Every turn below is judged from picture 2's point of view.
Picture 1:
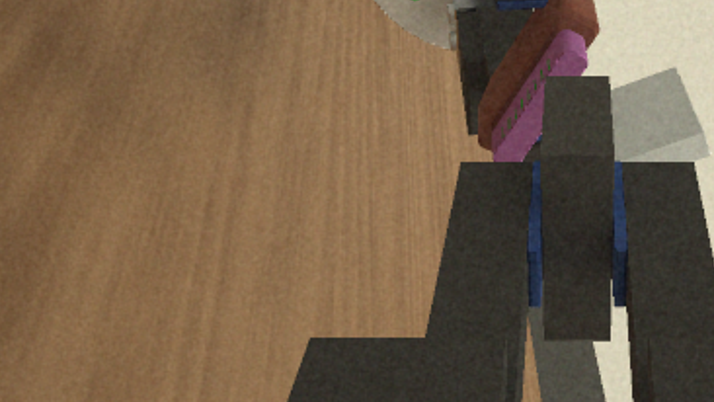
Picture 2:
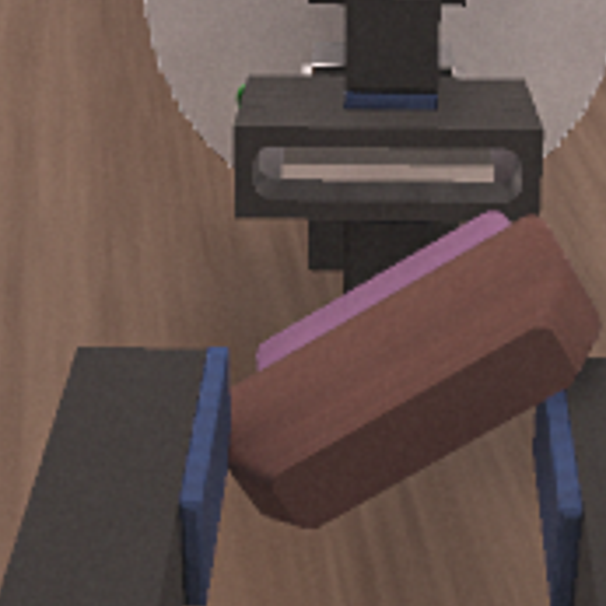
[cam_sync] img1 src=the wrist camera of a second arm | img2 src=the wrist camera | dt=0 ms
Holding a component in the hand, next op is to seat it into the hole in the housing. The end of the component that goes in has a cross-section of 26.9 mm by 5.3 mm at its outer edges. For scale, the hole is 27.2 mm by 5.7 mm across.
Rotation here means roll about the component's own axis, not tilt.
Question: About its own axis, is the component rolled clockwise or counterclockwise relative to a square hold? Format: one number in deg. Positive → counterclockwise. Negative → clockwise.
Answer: 31
